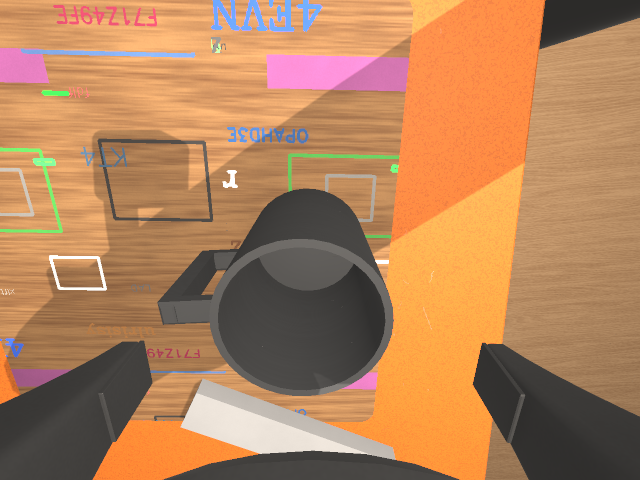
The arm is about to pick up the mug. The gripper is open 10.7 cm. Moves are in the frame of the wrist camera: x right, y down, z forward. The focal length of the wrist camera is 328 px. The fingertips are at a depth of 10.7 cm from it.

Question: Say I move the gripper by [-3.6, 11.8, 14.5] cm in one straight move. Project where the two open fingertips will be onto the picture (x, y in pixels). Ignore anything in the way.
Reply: [201, 445] and [340, 445]

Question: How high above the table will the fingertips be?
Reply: 3.1 cm

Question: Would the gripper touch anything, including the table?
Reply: No

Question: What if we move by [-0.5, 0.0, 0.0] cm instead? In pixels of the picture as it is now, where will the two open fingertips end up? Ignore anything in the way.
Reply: [134, 361] and [462, 363]

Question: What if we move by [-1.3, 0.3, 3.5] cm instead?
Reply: [160, 339] and [408, 340]

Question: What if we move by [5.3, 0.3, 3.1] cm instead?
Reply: [313, 341] and [567, 343]

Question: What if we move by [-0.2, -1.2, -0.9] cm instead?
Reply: [128, 331] and [485, 334]

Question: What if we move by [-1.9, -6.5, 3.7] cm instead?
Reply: [151, 181] and [394, 184]

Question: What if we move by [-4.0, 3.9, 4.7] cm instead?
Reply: [116, 407] and [344, 408]

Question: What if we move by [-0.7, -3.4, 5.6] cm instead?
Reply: [193, 251] and [408, 253]

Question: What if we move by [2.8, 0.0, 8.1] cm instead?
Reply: [271, 309] and [457, 311]
